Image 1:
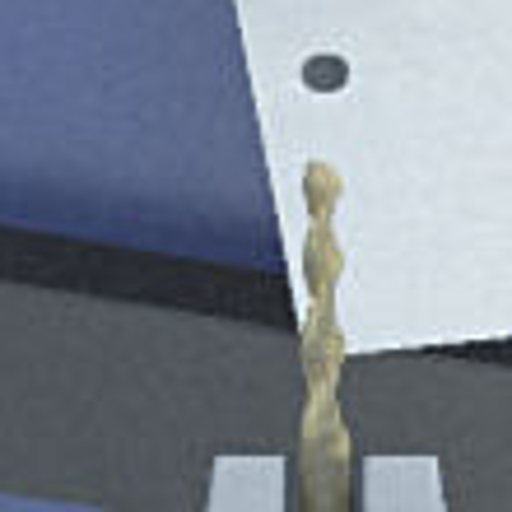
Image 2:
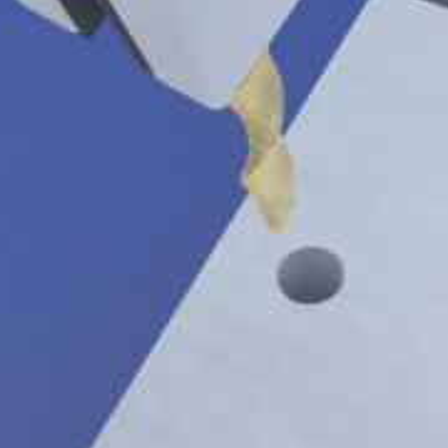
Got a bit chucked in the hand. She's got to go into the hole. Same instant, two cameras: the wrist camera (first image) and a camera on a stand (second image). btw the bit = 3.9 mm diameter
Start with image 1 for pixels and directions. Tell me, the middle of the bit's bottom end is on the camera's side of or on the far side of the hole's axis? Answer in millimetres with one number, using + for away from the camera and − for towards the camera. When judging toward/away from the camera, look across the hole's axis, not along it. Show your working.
Image 1: leading end at (323, 171), hole at (325, 73)
Image 2: leading end at (273, 211), hole at (310, 275)
Let g be the gap along the axis, d the offset away from image 1's camera, and s the offset to the right in image 1
s ≈ -0.2 mm
In image 1 it looks 9.2 mm out along the axis: 0.59 g + 0.81 d = 9.2
In image 2 it looks 4.9 mm out along the axis: 0.54 g - 0.62 d - 0.57 s = 4.9
Solving: g = 11.9 mm, d = 2.7 mm
So: 2.7
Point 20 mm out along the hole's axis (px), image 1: (326, 207)
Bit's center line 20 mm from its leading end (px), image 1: (324, 329)
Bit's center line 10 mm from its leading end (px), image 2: (260, 131)
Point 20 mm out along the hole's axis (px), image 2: (288, 122)
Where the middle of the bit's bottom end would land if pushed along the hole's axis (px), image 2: (287, 299)
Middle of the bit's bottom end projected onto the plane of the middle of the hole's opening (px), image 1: (323, 94)
